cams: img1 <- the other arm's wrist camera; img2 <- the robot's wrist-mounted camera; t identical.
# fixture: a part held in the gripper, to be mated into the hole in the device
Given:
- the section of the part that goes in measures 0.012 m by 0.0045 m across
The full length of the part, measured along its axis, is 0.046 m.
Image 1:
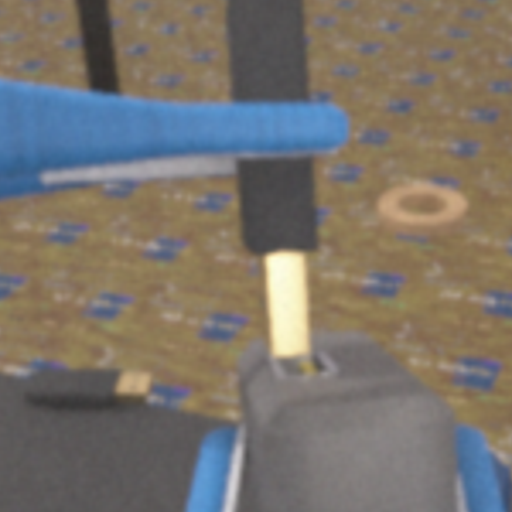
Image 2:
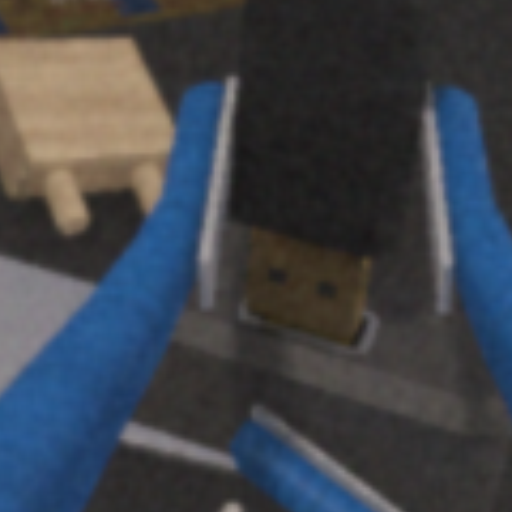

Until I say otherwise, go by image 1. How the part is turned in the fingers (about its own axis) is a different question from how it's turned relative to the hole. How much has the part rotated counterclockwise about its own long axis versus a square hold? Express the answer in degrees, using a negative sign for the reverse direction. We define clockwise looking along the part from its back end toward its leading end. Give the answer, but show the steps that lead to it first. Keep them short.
Across its leading end, its midline runs from (266, 349) to (303, 346)
Square in the fingers, that would run from (268, 350) to (302, 345)
So it's rolled about 16° clockwise
Answer: -16
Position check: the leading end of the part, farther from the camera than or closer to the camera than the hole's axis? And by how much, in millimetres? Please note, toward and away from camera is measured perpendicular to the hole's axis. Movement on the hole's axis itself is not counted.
0.0 mm
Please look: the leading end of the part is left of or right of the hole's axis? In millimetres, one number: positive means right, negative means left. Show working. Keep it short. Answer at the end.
Leading end at (285, 347), hole at (301, 363)
Gap along the axis ≈ 2.1 mm
Pushed straight in, it lands at (286, 365)
Its miss has a component of 15.2 px left
Scale that way ≈ 8.27 px/mm
Offset = 15.2 / 8.27 = 1.8 mm
Answer: -1.8
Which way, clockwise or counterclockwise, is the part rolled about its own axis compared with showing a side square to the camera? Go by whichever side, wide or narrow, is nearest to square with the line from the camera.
counterclockwise
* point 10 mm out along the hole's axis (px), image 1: (296, 282)
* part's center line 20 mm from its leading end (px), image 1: (274, 181)
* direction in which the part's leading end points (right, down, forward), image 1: [0.06, 0.99, 0.14]
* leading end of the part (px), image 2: (303, 312)
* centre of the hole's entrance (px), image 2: (308, 316)
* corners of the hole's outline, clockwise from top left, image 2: (262, 285), (370, 318), (357, 349), (245, 314)
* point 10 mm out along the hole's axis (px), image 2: (318, 243)
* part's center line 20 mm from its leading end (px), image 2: (323, 155)
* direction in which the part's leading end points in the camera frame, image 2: [-0.11, 0.89, 0.44]
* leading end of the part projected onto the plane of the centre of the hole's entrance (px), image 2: (301, 327)
